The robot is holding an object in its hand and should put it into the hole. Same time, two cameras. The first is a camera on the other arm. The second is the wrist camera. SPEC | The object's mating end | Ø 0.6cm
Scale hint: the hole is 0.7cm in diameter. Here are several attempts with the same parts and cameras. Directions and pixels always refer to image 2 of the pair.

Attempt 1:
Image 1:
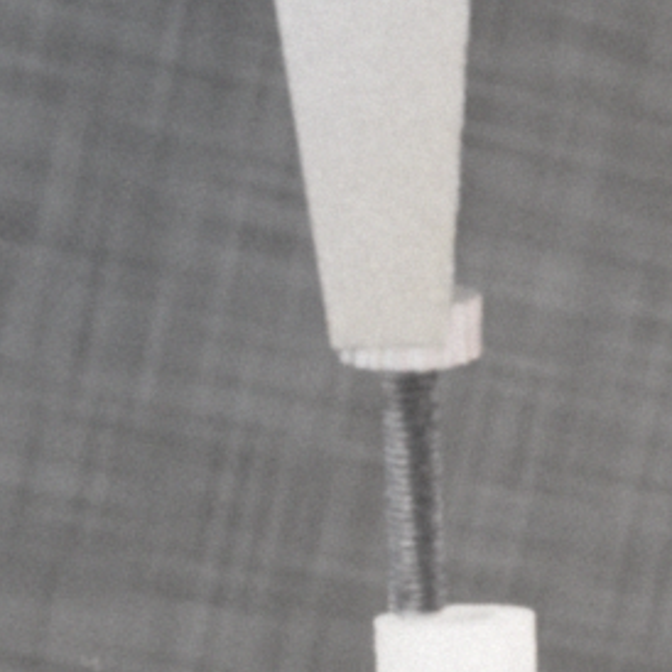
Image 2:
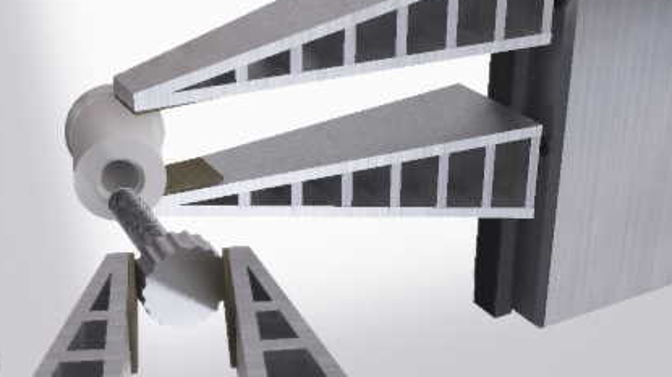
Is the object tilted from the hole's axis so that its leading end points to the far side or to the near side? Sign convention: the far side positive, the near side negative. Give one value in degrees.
0
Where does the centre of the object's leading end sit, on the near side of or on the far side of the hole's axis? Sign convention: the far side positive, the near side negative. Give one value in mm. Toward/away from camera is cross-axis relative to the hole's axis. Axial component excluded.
4
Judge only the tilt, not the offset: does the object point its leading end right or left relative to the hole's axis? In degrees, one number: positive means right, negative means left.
-14

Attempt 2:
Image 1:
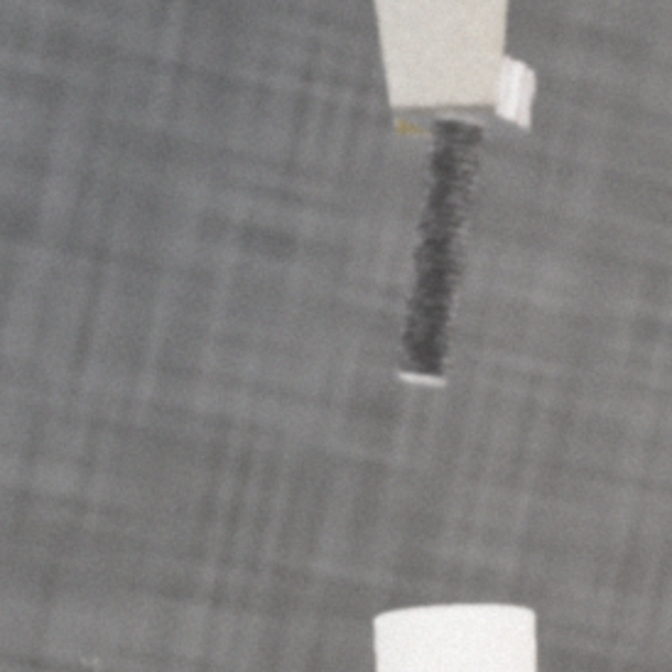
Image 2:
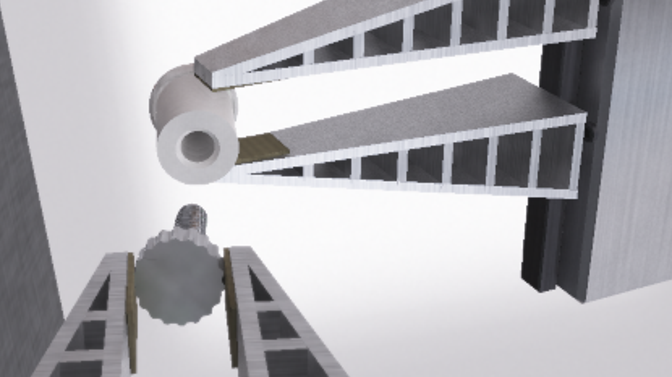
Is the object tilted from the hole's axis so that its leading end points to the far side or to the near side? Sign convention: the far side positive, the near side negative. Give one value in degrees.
11
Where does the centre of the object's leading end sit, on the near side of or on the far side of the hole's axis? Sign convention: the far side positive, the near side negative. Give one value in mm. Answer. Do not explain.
2
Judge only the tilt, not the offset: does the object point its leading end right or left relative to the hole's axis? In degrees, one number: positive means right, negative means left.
5

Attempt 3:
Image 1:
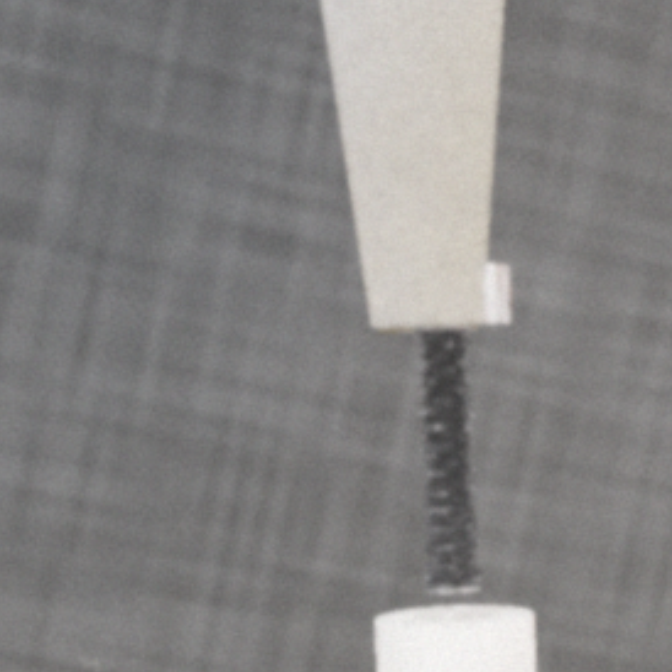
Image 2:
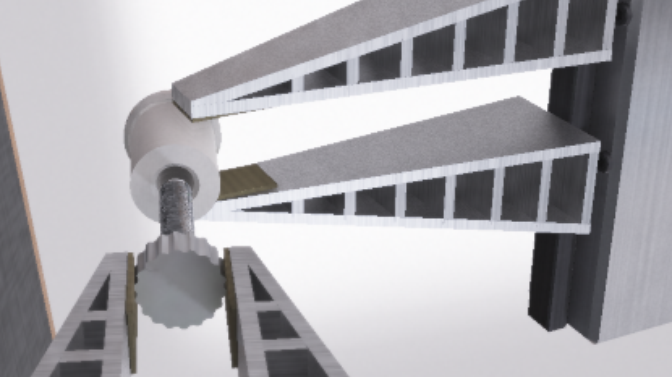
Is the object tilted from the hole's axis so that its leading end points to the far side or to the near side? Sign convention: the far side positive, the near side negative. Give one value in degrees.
0
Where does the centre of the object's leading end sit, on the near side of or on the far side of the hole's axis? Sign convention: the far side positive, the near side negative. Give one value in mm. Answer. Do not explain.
0
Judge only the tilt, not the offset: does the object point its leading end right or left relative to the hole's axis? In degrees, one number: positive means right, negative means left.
0

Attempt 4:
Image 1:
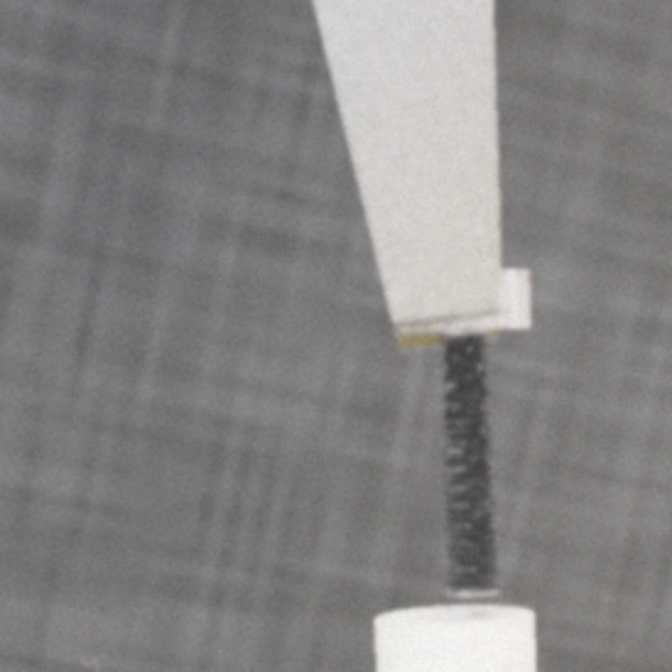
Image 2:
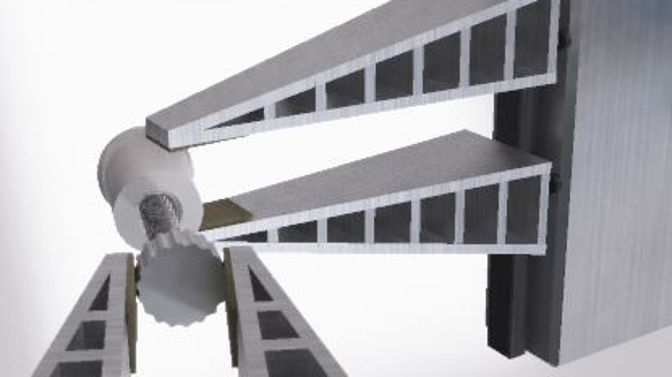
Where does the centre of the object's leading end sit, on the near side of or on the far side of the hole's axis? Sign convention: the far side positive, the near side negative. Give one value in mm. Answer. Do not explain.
-2
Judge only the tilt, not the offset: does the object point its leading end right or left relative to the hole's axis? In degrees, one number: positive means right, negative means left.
-1
